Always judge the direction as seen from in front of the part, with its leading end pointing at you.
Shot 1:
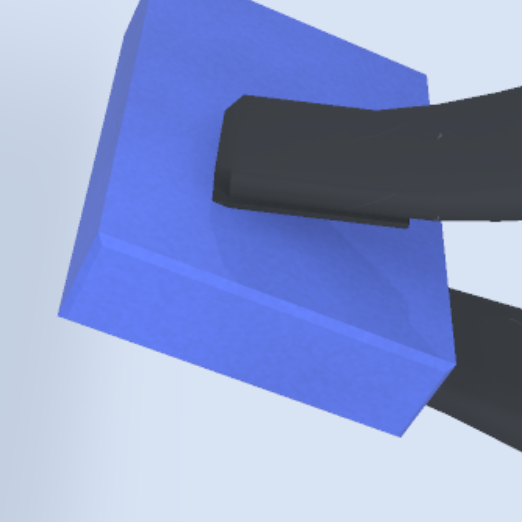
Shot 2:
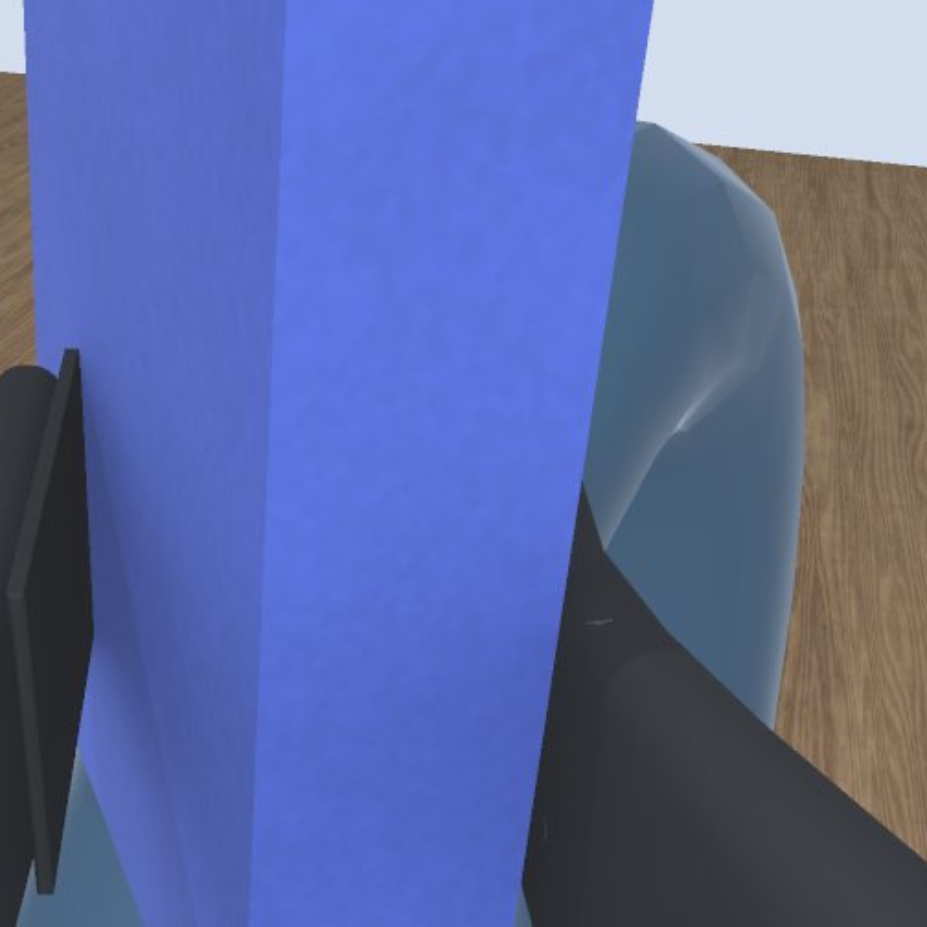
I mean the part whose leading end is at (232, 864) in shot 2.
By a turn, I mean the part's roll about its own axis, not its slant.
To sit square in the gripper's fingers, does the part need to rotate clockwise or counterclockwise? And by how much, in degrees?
Counterclockwise, 19.1 degrees
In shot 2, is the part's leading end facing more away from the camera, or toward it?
Away
